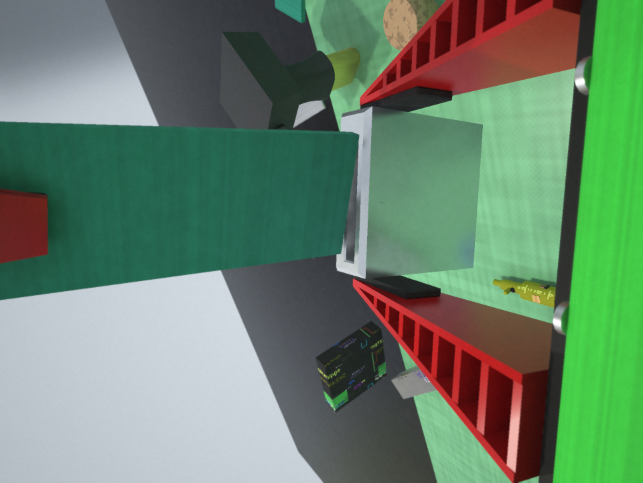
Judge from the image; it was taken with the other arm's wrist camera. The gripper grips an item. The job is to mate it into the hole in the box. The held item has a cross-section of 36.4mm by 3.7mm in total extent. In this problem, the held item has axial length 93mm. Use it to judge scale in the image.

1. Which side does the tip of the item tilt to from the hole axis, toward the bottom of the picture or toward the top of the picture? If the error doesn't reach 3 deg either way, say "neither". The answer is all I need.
Up

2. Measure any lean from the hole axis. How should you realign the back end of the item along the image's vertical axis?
Tilt it up

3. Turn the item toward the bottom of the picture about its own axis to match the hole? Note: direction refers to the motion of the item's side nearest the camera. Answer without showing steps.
No

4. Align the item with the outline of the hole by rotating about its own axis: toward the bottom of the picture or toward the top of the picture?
Up

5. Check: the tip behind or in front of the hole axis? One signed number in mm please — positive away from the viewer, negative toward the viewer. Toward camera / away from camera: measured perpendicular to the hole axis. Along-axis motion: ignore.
-2

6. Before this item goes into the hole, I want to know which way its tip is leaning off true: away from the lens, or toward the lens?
Toward the lens

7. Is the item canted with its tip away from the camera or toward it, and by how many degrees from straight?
Tip toward the camera, 1.8°

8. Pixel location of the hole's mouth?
(350, 199)

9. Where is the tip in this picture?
(346, 195)

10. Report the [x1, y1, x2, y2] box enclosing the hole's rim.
[344, 136, 357, 262]

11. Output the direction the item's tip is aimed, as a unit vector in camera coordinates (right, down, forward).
[0.86, -0.10, 0.50]

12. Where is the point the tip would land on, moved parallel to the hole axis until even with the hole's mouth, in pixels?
(354, 195)
